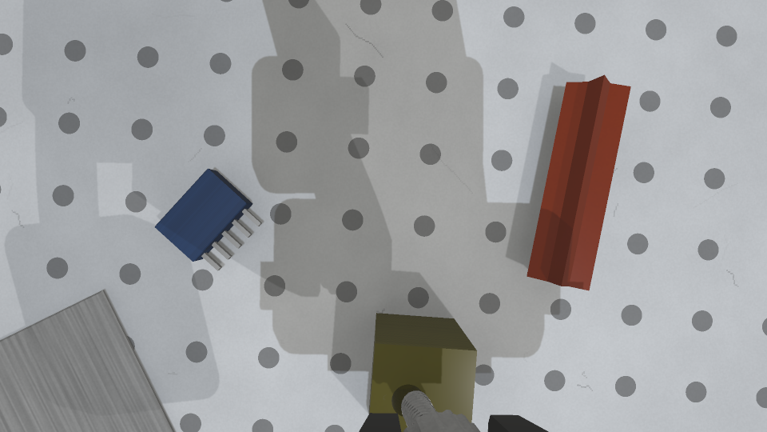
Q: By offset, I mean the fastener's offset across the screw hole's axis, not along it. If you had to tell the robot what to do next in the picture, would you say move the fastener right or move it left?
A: I'd say move it left.
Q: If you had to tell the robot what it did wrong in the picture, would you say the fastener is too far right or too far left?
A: I'd say it's too far right.
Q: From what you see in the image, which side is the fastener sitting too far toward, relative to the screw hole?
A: The right
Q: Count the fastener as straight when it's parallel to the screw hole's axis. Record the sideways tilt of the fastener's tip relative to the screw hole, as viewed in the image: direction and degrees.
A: Left, 8°
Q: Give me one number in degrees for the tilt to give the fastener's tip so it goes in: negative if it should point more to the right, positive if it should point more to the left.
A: -8°
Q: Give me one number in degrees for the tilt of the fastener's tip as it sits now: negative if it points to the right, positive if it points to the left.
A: +8°
